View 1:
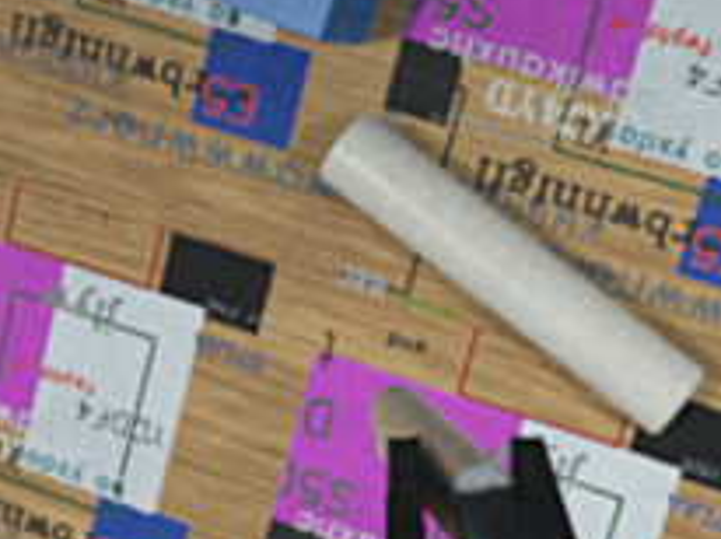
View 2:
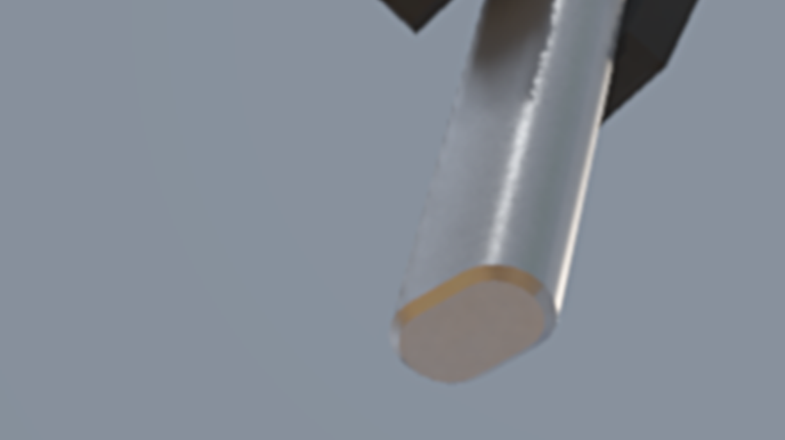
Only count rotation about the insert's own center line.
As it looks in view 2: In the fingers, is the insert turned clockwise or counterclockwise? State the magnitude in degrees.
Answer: 10° clockwise
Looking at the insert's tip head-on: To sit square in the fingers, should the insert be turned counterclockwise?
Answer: yes
